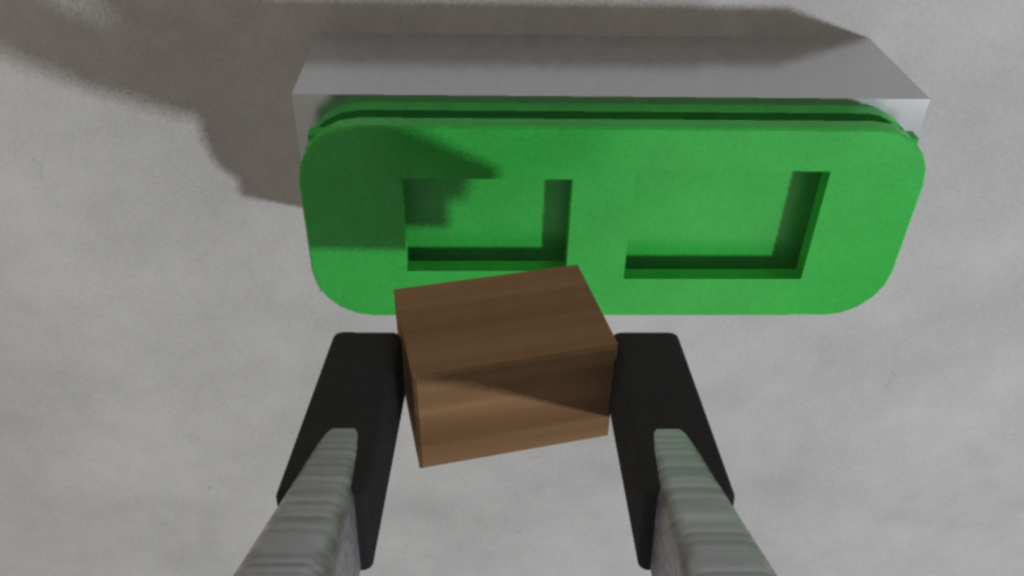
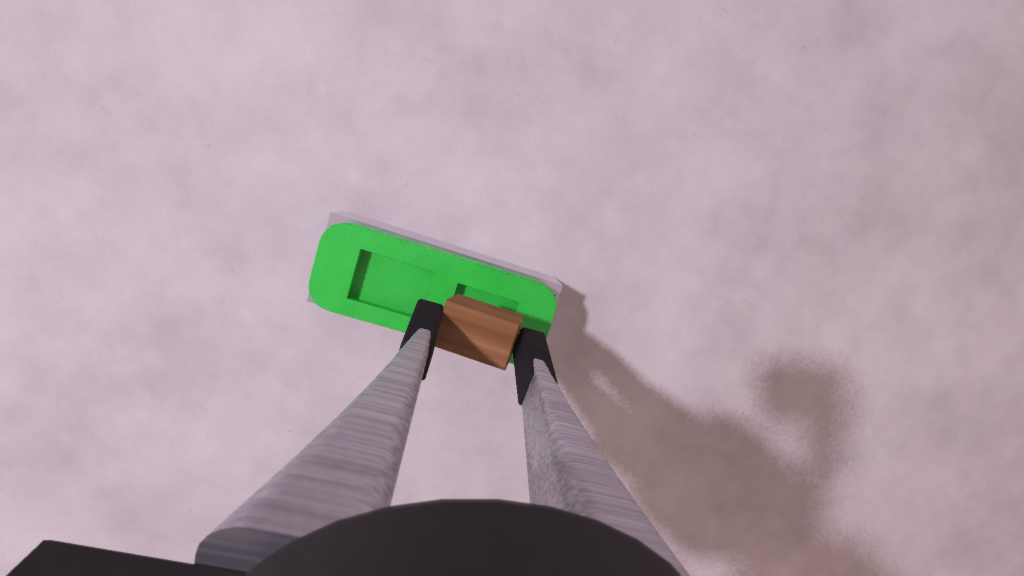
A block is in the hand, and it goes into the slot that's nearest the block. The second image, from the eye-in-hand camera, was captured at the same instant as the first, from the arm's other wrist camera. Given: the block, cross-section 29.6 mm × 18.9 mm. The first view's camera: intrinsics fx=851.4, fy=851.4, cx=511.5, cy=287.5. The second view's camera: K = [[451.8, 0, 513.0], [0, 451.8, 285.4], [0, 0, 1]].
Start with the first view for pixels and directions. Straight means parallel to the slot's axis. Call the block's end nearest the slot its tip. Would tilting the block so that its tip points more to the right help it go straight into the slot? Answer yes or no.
yes
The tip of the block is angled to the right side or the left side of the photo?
It is angled to the left side.
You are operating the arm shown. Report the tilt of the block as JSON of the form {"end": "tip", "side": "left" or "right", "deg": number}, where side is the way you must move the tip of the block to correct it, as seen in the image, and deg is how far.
{"end": "tip", "side": "right", "deg": 12}
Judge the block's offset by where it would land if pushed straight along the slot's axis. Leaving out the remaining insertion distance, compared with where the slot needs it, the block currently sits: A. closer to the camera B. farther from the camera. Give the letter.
B
